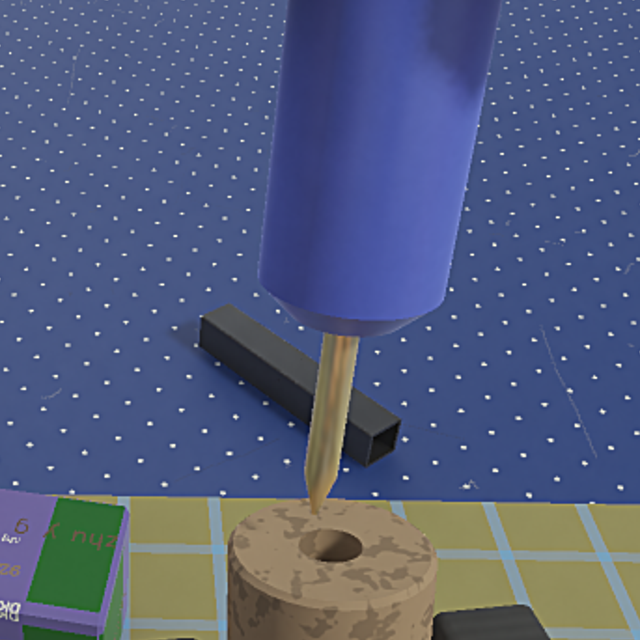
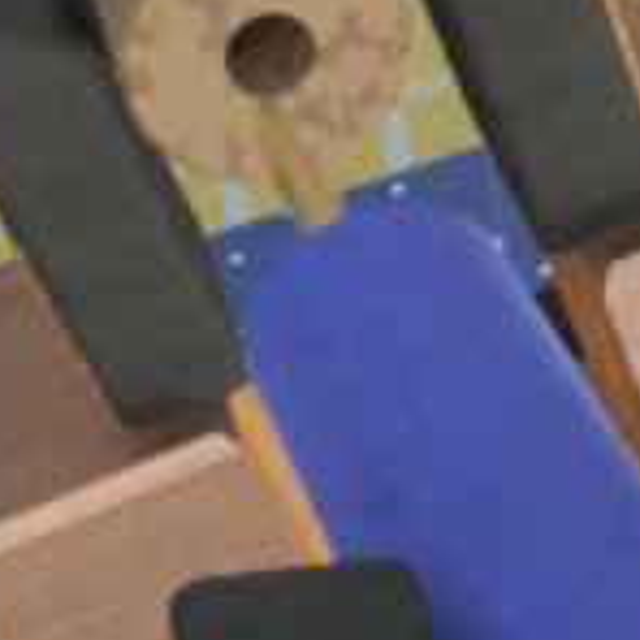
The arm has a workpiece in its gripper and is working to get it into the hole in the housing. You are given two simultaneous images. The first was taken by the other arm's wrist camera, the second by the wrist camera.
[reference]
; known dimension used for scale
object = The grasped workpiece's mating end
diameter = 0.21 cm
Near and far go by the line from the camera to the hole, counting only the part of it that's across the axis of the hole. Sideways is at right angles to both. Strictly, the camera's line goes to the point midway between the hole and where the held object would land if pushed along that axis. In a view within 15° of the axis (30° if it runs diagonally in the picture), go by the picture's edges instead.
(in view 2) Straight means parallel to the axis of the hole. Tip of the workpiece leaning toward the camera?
Yes
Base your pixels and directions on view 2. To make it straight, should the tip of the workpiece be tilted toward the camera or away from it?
The tip should be tilted 4.8° away from the camera.
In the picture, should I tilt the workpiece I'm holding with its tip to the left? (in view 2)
No
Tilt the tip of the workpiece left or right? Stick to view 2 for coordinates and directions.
Right
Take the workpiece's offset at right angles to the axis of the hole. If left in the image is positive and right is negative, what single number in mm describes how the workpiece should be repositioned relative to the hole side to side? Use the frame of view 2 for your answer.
-1.3 mm
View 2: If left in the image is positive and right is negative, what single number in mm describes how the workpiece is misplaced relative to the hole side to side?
+1.3 mm
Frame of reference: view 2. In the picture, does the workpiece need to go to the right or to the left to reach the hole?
It needs to go to the right.
